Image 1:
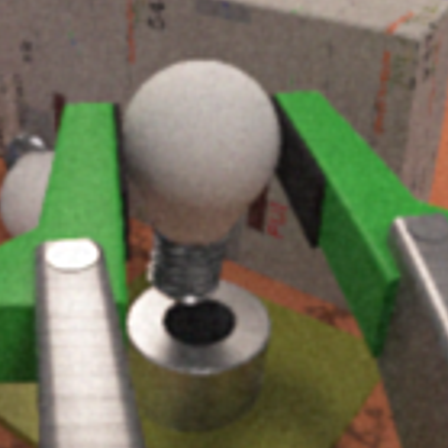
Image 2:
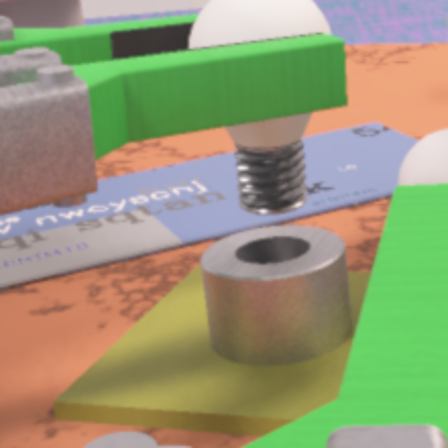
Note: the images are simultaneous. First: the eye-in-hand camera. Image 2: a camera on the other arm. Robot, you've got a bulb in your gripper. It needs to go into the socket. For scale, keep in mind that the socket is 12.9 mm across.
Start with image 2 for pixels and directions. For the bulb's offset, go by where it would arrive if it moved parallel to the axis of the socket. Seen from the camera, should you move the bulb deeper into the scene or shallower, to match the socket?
Shallower
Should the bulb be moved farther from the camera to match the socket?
No
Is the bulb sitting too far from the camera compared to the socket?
Yes
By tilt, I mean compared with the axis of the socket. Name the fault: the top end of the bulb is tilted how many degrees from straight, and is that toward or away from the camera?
3 degrees toward the camera
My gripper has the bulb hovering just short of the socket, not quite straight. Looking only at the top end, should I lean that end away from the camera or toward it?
Away from the camera.
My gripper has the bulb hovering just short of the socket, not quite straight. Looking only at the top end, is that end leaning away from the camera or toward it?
Toward the camera.
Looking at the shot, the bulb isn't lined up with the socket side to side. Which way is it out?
Right
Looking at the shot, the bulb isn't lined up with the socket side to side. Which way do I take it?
Left
